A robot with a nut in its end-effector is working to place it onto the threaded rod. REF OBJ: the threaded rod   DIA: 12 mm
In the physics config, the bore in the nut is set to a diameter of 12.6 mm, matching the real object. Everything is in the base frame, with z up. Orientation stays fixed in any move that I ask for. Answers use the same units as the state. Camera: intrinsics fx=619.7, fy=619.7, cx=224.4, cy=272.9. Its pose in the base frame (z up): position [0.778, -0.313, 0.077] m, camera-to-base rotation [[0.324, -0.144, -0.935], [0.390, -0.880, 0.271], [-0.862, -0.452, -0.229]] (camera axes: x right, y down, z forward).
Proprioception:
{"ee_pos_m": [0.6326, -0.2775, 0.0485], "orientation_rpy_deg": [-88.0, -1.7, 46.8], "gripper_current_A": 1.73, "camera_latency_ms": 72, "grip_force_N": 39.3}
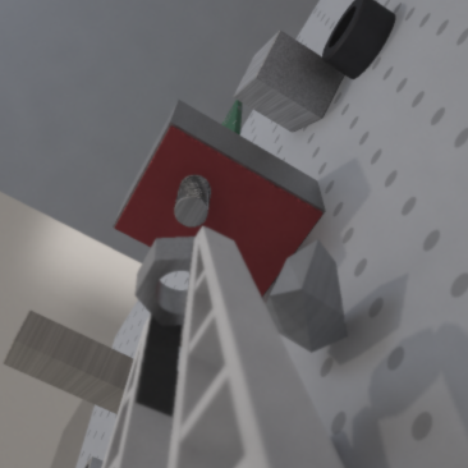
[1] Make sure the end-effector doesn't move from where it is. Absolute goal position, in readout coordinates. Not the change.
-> [0.6326, -0.2775, 0.0485]
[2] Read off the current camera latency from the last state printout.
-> 72 ms
